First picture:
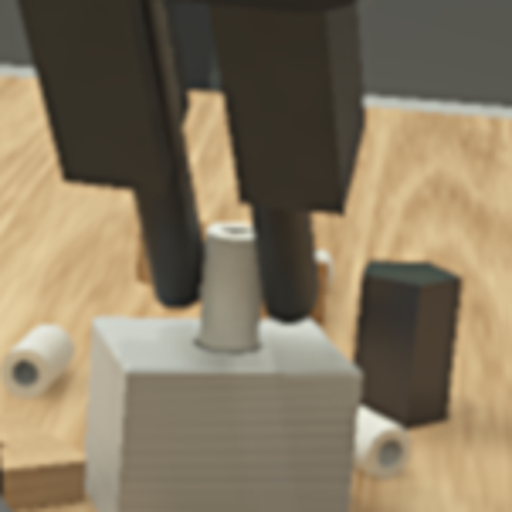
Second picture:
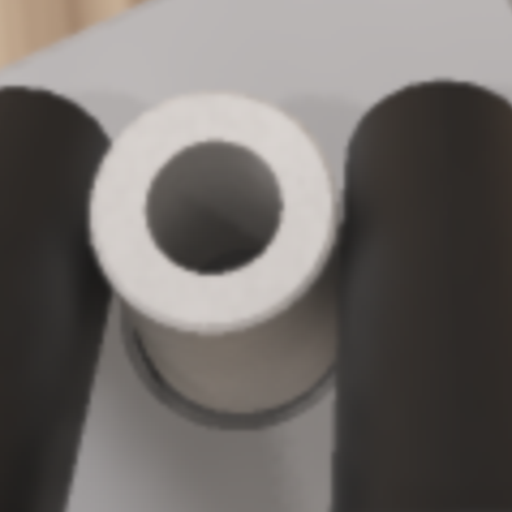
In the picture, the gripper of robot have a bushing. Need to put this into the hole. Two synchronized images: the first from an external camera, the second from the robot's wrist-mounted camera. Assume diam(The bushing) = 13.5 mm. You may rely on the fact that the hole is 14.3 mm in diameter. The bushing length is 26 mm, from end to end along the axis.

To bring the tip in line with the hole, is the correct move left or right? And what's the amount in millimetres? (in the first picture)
left, 0.1 mm
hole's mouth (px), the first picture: (227, 343)
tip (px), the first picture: (228, 343)
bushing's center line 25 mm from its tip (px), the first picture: (236, 234)
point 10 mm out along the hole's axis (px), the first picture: (231, 300)
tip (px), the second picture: (244, 306)
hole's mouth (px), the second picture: (242, 306)
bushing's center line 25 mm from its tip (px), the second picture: (215, 211)
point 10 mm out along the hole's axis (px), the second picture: (232, 271)
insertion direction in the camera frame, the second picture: [-0.02, 0.39, 0.92]
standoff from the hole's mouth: 0.2 mm
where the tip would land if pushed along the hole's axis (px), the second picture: (244, 306)
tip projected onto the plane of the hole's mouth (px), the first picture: (228, 344)

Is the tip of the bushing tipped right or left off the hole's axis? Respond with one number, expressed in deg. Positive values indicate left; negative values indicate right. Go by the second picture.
0
